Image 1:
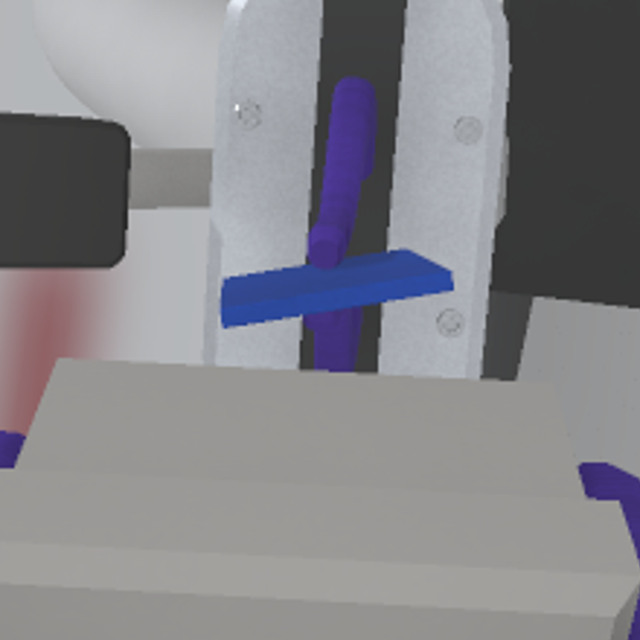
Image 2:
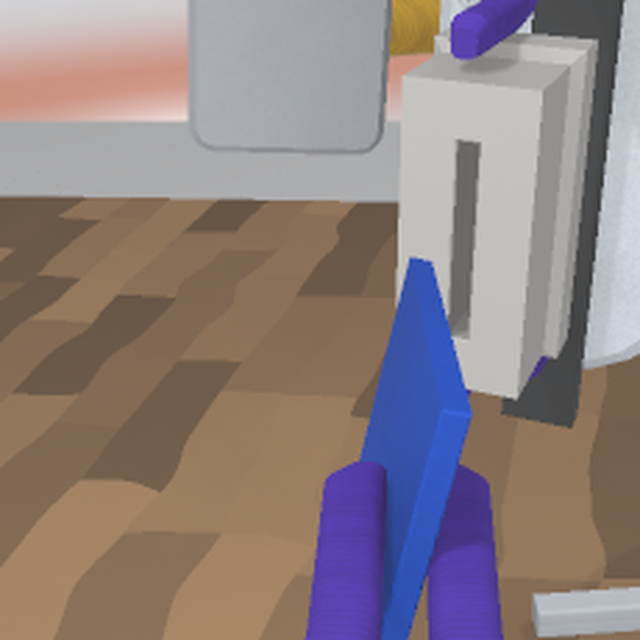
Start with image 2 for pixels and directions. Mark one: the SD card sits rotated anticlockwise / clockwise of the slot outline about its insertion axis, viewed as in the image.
clockwise

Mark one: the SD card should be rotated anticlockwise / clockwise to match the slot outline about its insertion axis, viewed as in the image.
anticlockwise

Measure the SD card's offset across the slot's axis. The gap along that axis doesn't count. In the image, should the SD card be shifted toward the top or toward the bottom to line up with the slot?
Toward the top

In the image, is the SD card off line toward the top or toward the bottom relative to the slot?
Toward the bottom

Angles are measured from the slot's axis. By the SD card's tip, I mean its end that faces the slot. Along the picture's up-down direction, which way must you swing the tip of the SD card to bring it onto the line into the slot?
Upward

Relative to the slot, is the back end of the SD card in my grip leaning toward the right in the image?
Yes

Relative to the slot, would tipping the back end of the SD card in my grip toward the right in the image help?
No

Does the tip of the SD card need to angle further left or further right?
Further right

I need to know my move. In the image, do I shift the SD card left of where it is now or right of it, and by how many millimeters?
Left of it, 2 mm

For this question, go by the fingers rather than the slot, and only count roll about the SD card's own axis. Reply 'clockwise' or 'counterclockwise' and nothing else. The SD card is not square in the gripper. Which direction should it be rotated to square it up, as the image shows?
counterclockwise
